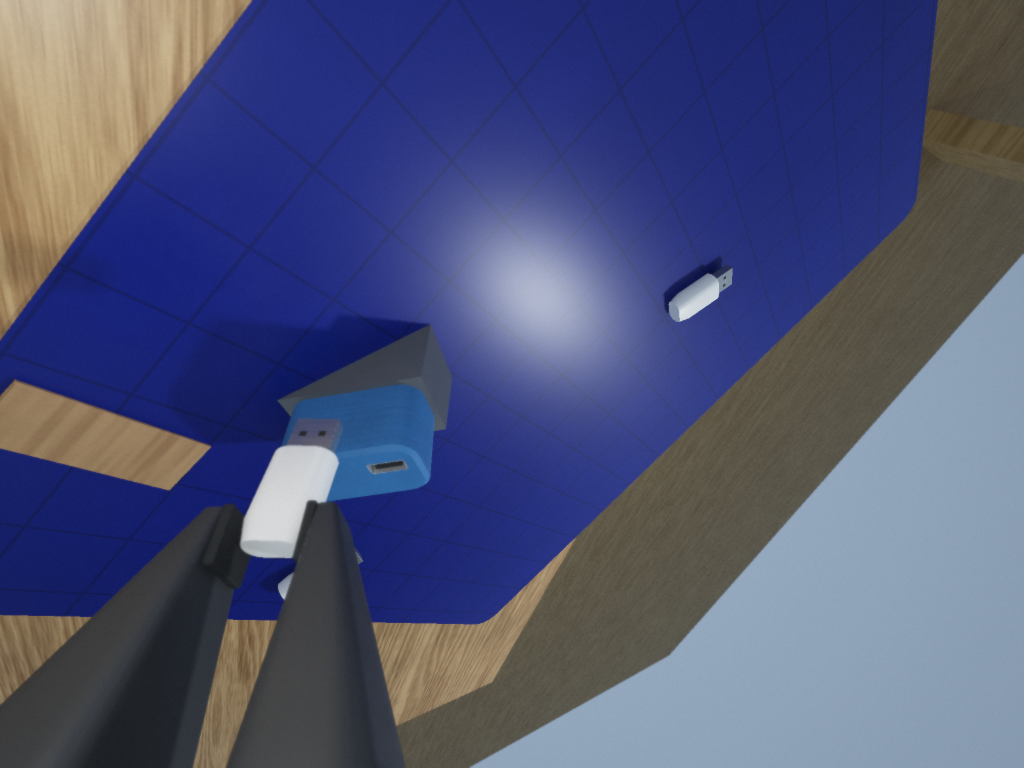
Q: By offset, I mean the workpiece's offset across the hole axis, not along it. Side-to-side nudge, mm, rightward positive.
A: 22 mm
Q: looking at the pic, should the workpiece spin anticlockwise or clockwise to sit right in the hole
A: anticlockwise
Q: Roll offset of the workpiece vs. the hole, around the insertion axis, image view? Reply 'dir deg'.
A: cw 11
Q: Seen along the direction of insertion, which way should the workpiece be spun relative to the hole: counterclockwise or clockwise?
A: It should be spun counterclockwise.
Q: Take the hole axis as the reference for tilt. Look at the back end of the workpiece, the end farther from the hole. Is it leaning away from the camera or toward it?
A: Toward it
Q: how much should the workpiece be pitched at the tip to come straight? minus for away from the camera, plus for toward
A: +2°
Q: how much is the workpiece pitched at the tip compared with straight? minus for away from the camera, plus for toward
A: -2°
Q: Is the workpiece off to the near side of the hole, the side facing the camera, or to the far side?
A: near
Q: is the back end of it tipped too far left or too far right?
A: left
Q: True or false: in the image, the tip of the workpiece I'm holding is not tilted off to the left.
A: True
